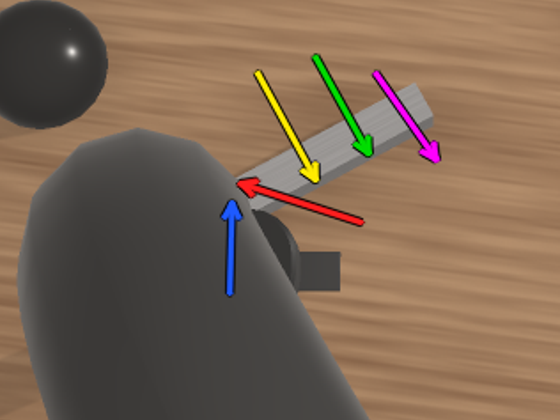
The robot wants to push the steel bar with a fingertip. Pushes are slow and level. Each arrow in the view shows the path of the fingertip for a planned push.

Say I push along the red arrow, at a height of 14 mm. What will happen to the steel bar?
It slides, and turns clockwise by about 25° (seen from above).
